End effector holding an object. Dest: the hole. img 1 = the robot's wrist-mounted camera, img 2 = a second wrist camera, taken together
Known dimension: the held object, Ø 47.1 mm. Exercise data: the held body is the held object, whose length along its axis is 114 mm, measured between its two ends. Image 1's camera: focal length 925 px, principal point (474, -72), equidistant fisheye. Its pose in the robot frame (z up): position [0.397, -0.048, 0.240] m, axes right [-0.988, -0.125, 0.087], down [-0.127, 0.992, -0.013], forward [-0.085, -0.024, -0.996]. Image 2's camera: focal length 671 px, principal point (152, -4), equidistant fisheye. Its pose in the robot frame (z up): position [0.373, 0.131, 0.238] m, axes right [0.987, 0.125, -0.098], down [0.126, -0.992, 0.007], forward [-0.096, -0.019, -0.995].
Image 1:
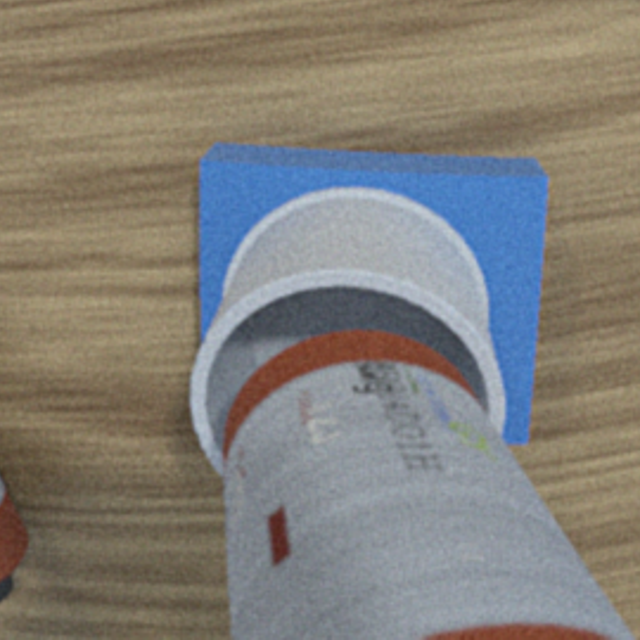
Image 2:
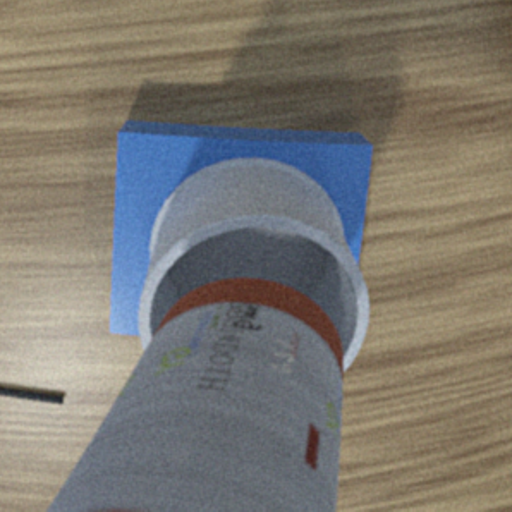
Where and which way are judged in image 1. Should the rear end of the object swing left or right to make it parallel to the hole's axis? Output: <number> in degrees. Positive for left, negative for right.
10
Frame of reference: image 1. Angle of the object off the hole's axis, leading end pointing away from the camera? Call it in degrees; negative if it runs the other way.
2
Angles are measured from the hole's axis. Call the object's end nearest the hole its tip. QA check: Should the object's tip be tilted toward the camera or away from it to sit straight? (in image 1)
The tip should be tilted 2° toward the camera.
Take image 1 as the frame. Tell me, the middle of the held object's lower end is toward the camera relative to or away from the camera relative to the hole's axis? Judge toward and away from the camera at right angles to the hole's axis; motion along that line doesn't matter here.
Toward
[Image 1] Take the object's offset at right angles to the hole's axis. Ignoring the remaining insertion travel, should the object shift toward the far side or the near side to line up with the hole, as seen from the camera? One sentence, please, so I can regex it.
It should shift toward the far side.
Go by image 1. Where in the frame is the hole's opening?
(346, 413)
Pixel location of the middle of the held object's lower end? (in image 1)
(353, 440)
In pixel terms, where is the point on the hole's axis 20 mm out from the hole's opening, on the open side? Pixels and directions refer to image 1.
(342, 466)
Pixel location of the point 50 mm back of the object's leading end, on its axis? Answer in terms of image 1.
(407, 609)
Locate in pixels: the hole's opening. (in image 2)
(254, 322)
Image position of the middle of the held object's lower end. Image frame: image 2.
(248, 356)
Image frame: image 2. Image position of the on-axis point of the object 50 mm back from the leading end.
(208, 487)
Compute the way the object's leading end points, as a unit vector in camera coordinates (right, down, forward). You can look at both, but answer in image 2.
[0.27, -0.02, 0.96]
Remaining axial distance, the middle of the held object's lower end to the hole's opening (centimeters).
1.4 cm
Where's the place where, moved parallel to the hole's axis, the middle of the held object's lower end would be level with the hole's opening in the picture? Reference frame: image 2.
(246, 330)
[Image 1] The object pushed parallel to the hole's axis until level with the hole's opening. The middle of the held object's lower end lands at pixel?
(355, 404)
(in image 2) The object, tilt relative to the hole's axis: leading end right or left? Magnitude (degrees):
Right, 10°
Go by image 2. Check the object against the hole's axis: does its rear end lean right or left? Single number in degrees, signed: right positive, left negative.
-10
